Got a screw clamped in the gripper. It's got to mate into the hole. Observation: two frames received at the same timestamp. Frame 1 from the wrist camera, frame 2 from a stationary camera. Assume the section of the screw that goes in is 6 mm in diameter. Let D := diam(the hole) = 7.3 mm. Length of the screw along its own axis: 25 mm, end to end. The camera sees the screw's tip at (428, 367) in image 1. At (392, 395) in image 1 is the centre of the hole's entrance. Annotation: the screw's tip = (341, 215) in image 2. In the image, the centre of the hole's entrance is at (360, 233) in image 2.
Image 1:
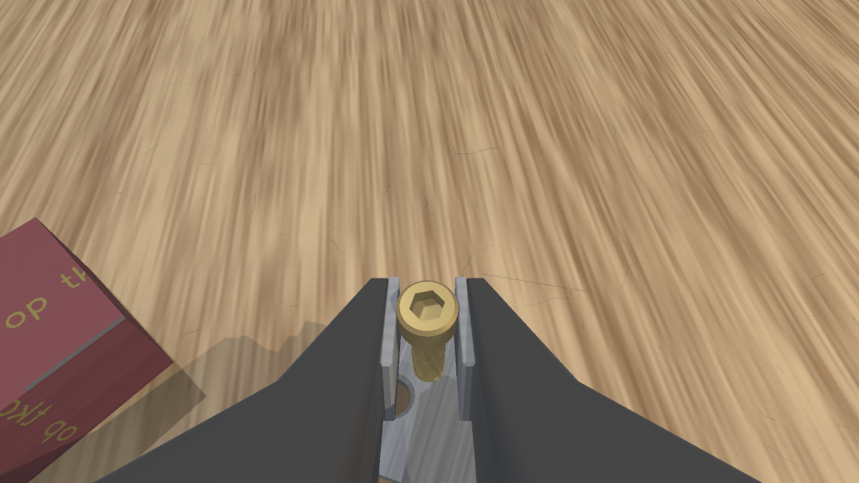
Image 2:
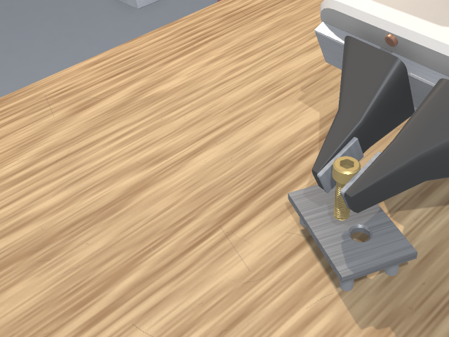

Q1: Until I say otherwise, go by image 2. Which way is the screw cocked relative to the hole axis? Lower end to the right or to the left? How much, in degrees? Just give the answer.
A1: 1° left

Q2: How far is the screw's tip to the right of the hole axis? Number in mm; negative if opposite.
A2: -7.6

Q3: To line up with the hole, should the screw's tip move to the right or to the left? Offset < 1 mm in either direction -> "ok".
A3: Right

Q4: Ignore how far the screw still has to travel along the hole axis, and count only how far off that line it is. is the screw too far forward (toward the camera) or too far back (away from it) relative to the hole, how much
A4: too far back, 1.9 mm

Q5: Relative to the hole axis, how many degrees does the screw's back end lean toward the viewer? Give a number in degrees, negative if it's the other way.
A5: 1
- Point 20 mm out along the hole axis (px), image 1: (386, 356)
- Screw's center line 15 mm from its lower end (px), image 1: (427, 334)
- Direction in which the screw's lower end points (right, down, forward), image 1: [0.01, 0.59, 0.81]
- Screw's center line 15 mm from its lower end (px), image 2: (344, 185)
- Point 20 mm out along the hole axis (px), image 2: (365, 193)
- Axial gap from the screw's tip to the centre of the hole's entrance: 6.3 mm
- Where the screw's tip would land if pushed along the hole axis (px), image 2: (340, 226)
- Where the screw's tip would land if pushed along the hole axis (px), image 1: (428, 378)
